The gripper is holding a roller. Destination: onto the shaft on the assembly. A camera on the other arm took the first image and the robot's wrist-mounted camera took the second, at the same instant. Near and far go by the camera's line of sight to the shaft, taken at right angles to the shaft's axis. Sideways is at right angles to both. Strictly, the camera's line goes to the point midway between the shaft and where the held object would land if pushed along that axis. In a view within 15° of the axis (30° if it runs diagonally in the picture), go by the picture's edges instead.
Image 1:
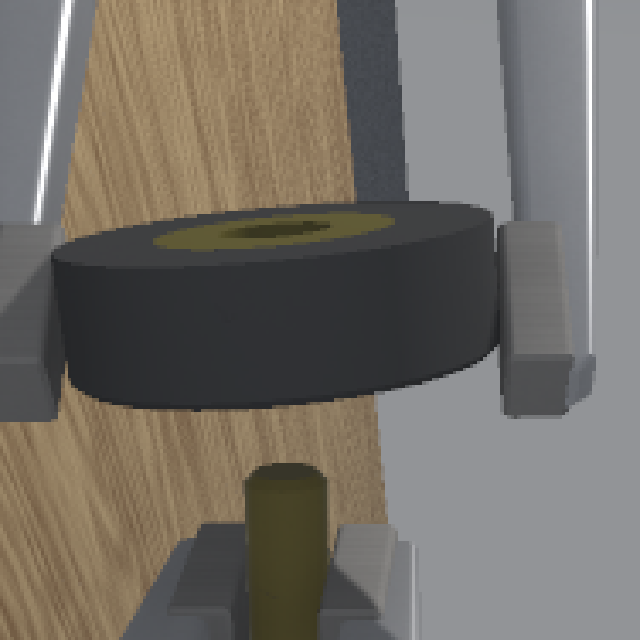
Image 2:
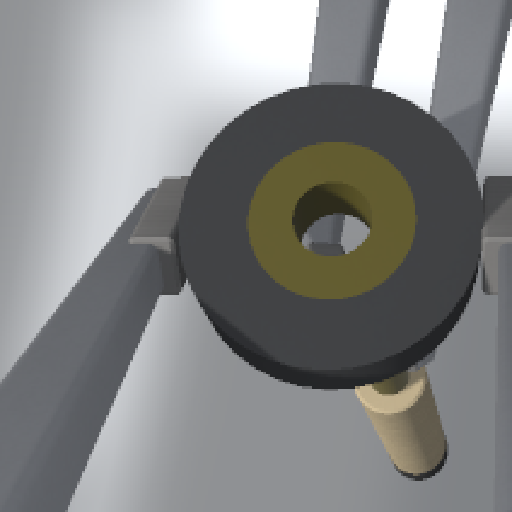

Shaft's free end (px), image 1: (285, 471)
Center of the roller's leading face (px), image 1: (288, 360)
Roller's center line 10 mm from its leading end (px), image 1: (278, 262)
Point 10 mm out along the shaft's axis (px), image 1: (283, 377)
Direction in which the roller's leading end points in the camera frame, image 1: [0.07, 0.96, 0.26]
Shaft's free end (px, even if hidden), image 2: (351, 281)
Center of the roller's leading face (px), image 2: (337, 248)
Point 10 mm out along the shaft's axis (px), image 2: (343, 261)
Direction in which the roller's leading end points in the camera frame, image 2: [-0.05, 0.43, 0.90]
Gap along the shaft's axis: 12.1 mm
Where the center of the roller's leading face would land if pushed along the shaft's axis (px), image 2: (347, 273)
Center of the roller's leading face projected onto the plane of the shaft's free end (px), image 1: (292, 474)
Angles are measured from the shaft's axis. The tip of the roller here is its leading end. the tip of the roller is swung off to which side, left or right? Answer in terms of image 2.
left
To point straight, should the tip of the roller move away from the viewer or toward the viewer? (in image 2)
toward
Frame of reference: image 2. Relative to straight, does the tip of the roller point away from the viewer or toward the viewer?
away
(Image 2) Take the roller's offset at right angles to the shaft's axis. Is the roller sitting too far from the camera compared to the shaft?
Yes
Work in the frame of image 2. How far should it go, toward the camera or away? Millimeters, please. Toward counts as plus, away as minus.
+1.5 mm
